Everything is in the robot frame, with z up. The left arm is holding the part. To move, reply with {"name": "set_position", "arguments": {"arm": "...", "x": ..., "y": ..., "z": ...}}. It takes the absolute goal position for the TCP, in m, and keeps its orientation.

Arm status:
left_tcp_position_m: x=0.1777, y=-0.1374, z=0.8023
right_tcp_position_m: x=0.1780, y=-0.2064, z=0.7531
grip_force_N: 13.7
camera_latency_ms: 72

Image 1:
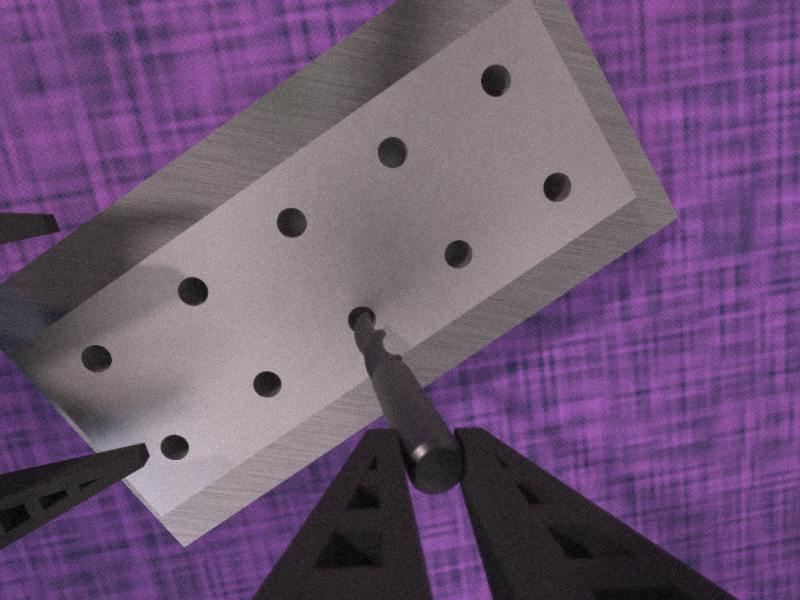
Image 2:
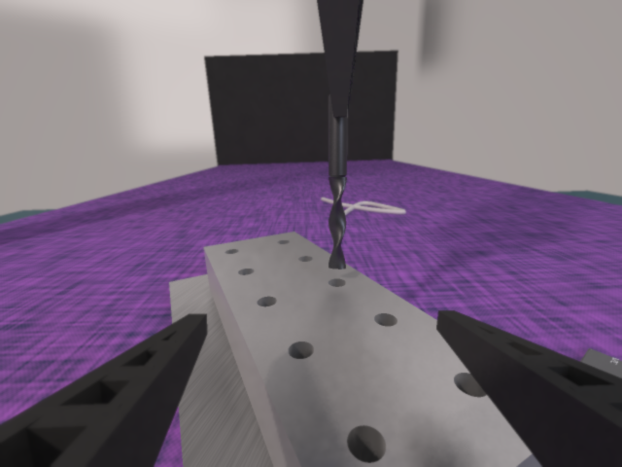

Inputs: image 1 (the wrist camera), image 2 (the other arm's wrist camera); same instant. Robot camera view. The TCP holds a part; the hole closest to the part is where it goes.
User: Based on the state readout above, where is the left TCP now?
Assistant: x=0.1777, y=-0.1374, z=0.8023
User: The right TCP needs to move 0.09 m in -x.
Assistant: {"name": "set_position", "arguments": {"arm": "right", "x": 0.0880, "y": -0.2064, "z": 0.7531}}
